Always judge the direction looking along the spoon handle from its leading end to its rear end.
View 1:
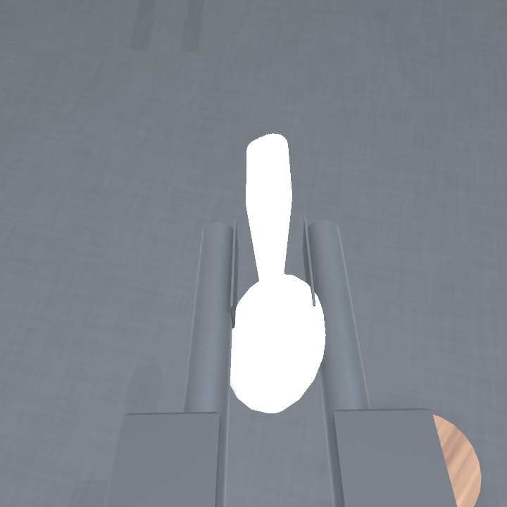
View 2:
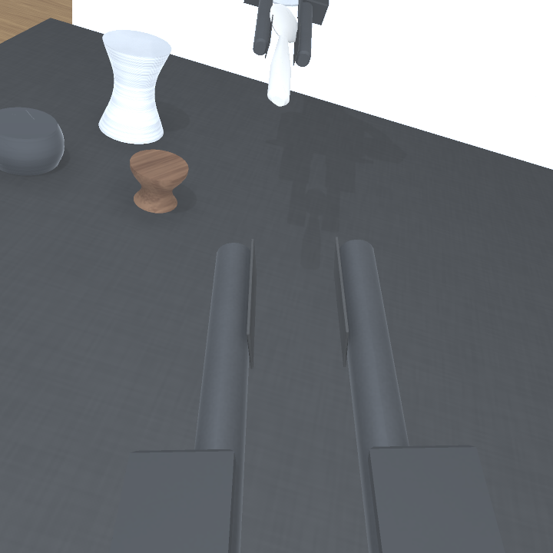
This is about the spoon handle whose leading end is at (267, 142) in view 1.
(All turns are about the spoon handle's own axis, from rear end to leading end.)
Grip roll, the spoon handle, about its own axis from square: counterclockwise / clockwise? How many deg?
clockwise, 22°

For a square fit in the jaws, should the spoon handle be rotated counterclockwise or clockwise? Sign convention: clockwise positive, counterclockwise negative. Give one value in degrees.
-22
